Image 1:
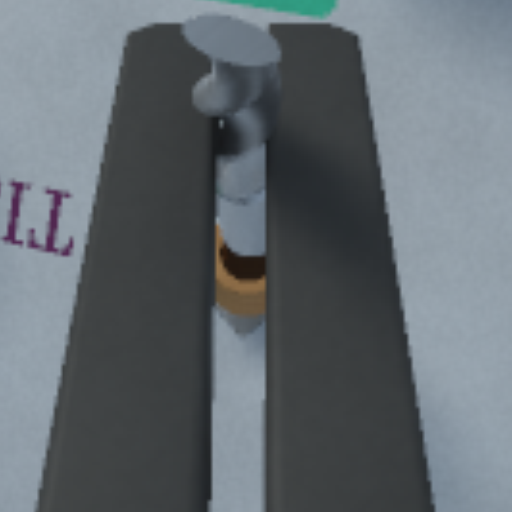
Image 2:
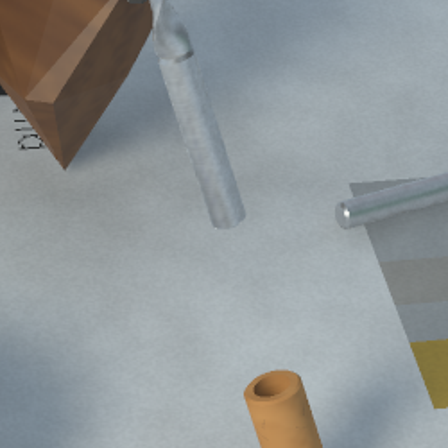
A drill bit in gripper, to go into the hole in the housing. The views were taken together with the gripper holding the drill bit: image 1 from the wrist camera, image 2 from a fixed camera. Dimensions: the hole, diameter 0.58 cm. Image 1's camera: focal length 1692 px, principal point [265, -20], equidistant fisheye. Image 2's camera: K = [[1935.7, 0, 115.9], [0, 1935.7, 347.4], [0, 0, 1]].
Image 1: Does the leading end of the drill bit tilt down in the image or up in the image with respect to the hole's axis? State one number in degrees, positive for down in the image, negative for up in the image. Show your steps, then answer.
Leading end at [251, 227]
50 mm back along its center line: [236, 88]
If it were straight, that would be at [259, 94]
The difference has a component of 5.5 px up in the image
At about 17.52 px/mm, that's 5.5 / 17.52 = 0.3 mm
Its tail end leans asin(0.3 / 50) = 0° that way
Final answer: 0
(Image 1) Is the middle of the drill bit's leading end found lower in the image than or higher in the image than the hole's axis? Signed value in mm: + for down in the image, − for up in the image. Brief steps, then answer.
Leading end at [251, 227], hole at [248, 253]
Gap along the axis ≈ 27.9 mm
Pushed straight in, it lands at [248, 268]
Its miss has a component of 15.3 px down in the image
Scale that way ≈ 9.85 px/mm
Offset = 15.3 / 9.85 = 1.6 mm
Final answer: 1.6
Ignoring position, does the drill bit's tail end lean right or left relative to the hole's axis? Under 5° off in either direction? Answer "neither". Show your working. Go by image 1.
Leading end at [251, 227]
50 mm back along its center line: [236, 88]
If it were straight, that would be at [259, 94]
The difference has a component of 22.7 px left
At about 17.86 px/mm, that's 22.7 / 17.86 = 1.3 mm
Its tail end leans asin(1.3 / 50) = 1° that way, so its leading end points right
Final answer: neither
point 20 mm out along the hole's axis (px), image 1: [250, 223]
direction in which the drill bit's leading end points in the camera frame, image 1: [0.01, 0.30, 0.96]
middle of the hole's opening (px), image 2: [271, 385]
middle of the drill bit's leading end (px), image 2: [229, 221]
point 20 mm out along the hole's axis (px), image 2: [235, 273]
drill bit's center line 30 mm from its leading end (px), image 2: [169, 33]
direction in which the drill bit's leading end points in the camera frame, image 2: [0.30, 0.81, 0.51]
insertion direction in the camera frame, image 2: [0.30, 0.82, 0.48]
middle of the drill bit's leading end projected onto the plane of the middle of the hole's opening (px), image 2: [281, 381]
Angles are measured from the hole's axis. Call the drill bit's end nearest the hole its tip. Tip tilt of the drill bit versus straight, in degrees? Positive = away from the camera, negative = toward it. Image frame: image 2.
+2°
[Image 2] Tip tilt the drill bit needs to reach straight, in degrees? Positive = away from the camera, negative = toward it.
-2°
